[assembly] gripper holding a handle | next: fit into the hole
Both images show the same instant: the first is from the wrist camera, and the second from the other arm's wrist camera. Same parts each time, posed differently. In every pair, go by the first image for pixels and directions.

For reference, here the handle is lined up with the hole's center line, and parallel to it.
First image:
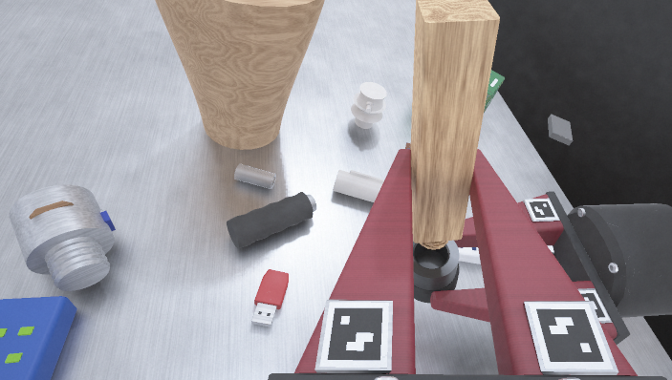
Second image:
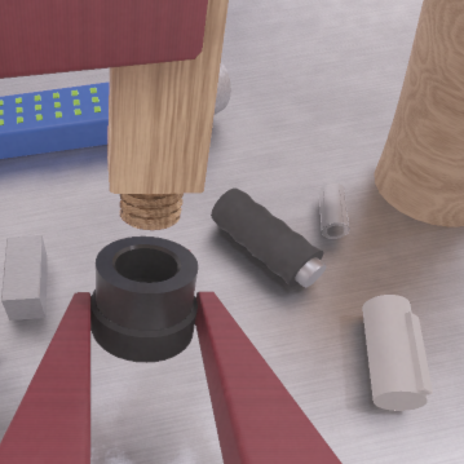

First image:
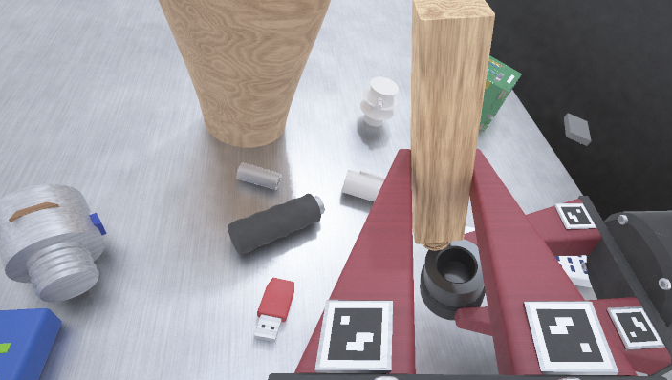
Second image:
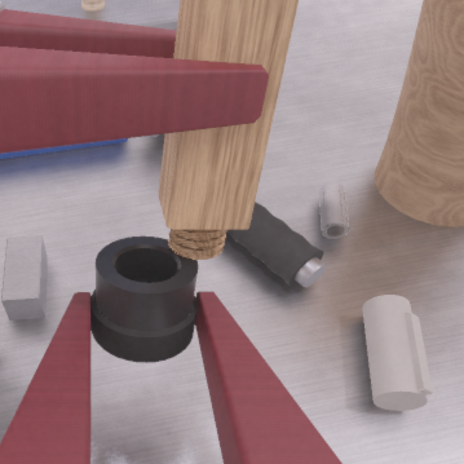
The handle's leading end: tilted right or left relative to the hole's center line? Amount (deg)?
right, 1 degree
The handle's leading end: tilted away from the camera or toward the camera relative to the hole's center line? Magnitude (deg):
toward, 1 degree
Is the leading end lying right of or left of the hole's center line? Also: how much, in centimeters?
left, 1.15 cm
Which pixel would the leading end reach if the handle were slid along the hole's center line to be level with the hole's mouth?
(434, 237)

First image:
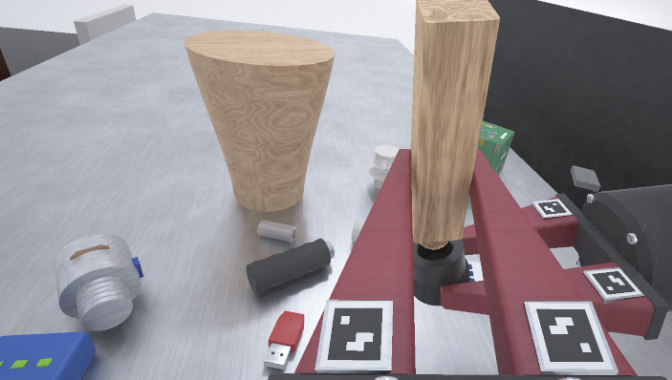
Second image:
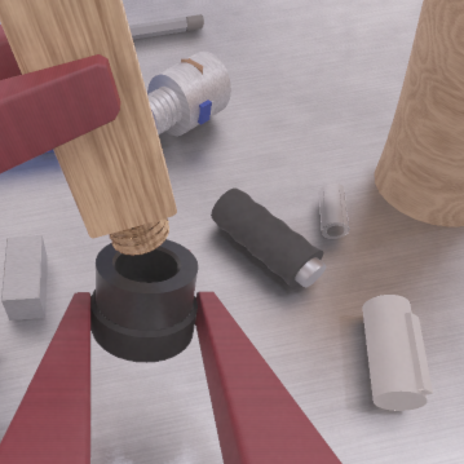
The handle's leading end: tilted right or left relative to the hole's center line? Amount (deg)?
left, 8 degrees
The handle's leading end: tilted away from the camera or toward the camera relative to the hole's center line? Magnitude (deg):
away, 18 degrees
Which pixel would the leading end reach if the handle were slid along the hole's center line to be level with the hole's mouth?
(434, 249)
